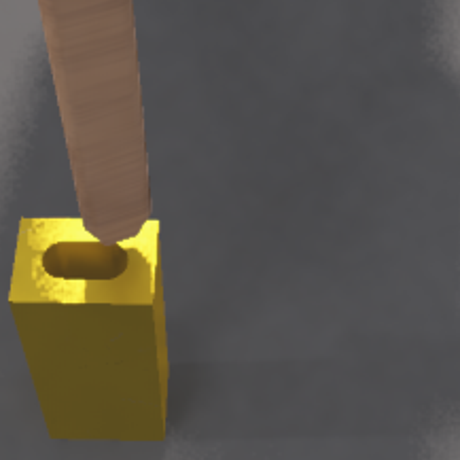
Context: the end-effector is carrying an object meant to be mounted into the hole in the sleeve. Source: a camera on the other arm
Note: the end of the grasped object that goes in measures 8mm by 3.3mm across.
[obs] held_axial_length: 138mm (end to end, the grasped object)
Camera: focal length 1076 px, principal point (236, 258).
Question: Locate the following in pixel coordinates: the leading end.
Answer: (119, 234)
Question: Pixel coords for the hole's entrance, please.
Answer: (85, 260)
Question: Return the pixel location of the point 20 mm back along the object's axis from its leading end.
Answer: (104, 128)
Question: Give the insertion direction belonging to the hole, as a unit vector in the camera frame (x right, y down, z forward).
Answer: [-0.02, 0.55, 0.84]
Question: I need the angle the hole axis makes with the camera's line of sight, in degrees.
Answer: 34
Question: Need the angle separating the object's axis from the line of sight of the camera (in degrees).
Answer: 32
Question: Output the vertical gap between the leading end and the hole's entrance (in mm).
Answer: 2
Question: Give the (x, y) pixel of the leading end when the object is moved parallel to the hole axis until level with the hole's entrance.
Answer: (121, 245)
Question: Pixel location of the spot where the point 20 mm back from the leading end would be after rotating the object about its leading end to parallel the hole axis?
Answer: (105, 120)
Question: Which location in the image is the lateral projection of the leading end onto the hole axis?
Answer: (83, 248)
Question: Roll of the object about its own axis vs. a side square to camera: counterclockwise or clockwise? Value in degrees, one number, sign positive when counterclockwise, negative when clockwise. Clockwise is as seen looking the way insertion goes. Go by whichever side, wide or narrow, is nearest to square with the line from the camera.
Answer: +12
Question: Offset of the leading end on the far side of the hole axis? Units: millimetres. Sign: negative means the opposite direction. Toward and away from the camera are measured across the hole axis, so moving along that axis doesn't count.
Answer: +1
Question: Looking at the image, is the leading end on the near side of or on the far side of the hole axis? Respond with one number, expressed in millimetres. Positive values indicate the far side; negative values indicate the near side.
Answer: +1
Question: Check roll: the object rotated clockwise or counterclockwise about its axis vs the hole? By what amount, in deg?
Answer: 23° counterclockwise
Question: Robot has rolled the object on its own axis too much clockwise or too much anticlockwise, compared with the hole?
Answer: anticlockwise
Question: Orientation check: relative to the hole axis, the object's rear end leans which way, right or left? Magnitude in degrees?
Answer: 1° left
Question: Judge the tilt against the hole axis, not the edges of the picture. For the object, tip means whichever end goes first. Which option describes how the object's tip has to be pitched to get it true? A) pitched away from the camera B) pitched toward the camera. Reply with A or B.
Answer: B
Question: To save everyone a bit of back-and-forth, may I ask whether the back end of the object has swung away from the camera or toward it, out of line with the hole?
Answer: Toward
